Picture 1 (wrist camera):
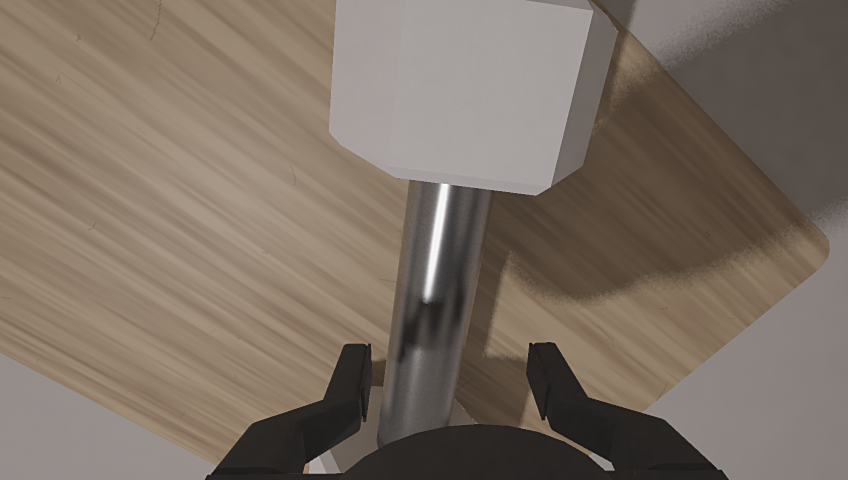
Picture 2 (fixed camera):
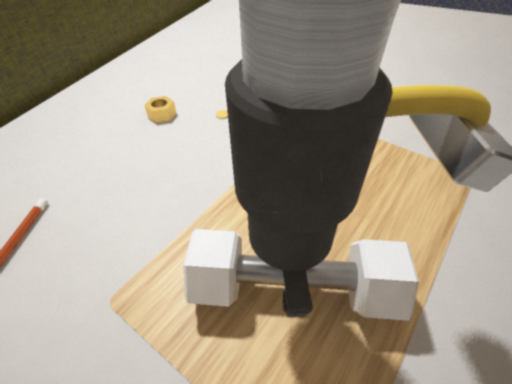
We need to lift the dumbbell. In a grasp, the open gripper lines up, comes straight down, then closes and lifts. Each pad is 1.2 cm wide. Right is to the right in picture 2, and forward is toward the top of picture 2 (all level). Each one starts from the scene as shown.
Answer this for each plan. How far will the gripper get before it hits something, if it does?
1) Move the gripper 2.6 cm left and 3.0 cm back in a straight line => About 1.0 cm
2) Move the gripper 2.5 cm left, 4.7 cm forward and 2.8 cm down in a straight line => About 2.4 cm
